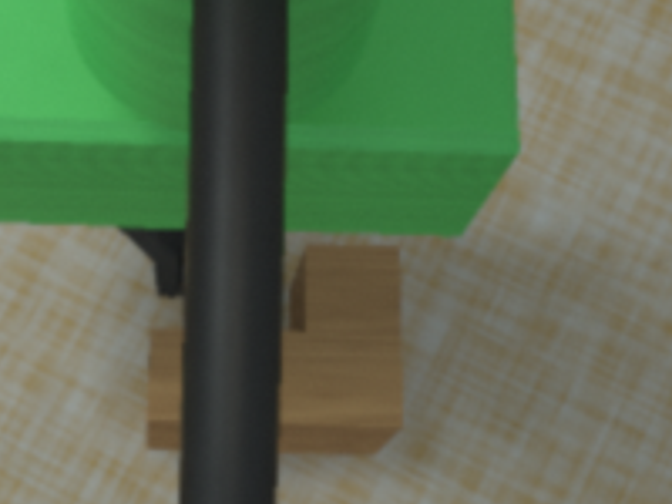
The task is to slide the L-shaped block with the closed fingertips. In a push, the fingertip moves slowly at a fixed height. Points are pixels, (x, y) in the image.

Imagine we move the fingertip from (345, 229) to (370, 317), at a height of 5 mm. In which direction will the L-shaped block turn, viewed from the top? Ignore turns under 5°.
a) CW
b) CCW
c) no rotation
a

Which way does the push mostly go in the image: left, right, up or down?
down
